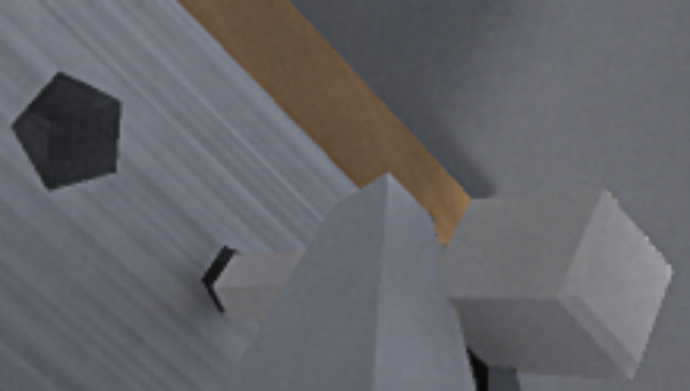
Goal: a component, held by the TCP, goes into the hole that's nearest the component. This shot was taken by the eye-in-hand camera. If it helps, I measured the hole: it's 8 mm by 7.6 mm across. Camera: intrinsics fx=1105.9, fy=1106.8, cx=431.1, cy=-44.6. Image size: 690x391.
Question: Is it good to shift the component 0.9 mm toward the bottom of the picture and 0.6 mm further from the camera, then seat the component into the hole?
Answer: Not yet. That move goes the wrong way. Move the component 0.9 mm toward the top of the picture and 0.6 mm further from the camera. Then slide it straight in.
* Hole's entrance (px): [231, 279]
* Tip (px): [240, 286]
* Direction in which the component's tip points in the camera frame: [-0.67, 0.22, 0.71]
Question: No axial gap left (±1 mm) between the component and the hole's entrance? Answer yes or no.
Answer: No
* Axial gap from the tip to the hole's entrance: 3.1 mm
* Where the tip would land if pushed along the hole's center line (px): [226, 287]
